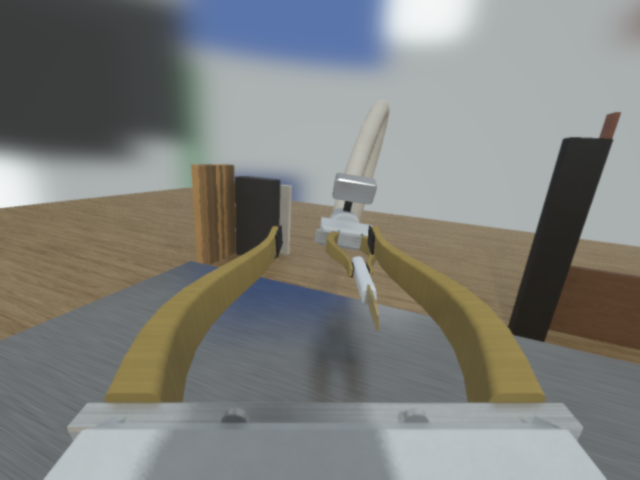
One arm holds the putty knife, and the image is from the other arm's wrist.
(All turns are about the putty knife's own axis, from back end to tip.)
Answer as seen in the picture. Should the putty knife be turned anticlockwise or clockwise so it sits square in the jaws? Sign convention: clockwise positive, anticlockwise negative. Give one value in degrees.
16
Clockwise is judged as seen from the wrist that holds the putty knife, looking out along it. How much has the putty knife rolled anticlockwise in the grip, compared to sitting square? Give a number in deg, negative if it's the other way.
-16
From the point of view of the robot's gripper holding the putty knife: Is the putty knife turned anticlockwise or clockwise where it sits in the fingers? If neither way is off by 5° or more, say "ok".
Clockwise
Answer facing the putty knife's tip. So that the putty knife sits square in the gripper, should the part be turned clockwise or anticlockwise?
Clockwise
